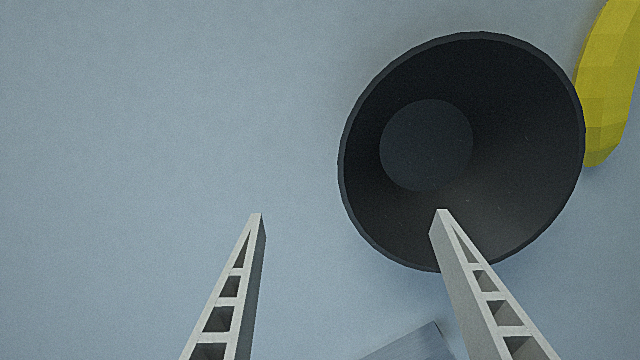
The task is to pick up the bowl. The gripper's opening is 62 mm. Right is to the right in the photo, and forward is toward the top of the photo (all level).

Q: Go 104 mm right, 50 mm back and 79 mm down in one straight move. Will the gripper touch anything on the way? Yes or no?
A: Yes
